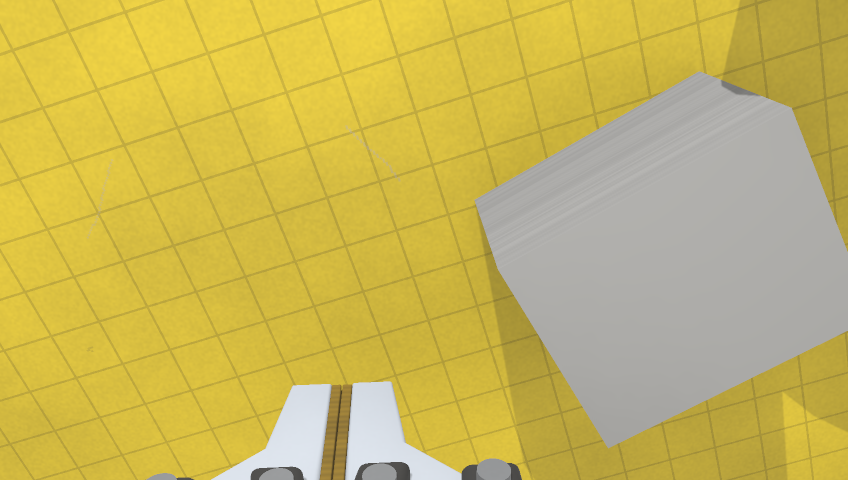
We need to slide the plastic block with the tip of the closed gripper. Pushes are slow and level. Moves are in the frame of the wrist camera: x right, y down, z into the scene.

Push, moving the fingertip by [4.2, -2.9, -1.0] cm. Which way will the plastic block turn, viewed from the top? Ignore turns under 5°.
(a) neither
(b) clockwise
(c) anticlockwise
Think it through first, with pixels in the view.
The push goes from [345, 426] to [602, 258].
In the view, it goes mostly right.
The center of mass is at [655, 253]. Projected to the push's height, it's at [659, 258].
The push's line passes above the center of mass.
Pushing right, above the center of mass, turns it clockwise.
Answer: b

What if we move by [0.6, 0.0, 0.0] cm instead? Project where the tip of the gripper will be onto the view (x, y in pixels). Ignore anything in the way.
[382, 426]
